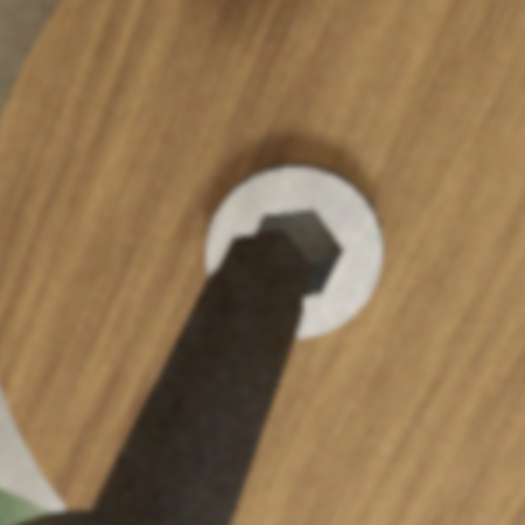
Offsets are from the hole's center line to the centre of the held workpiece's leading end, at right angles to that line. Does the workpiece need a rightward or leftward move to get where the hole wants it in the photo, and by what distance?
Rightward, 1.9 mm
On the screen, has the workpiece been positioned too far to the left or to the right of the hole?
It has been positioned too far to the left.
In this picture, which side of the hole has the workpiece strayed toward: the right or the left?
It has strayed toward the left.
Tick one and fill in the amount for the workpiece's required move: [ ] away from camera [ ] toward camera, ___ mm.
Away from camera, 1.9 mm
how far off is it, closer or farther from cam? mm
closer, 1.9 mm
